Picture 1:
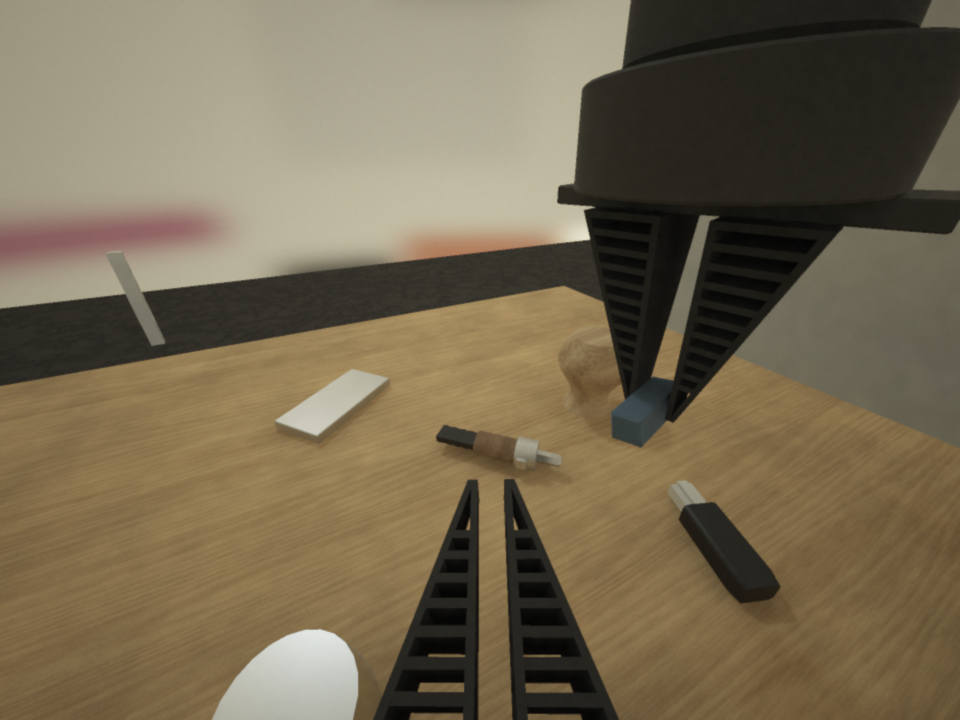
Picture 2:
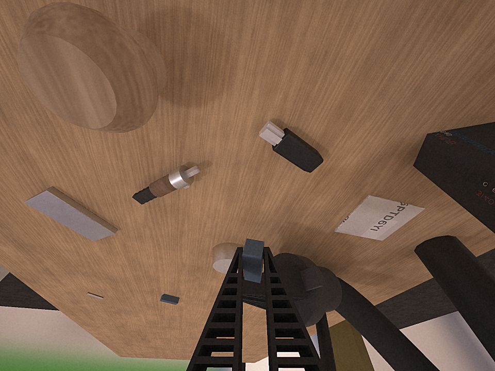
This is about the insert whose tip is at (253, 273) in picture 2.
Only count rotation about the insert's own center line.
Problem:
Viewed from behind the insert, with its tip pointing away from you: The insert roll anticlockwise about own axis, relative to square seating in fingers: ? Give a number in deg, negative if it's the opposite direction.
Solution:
-12

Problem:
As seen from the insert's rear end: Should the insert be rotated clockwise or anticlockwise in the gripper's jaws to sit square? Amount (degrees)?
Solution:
12° anticlockwise
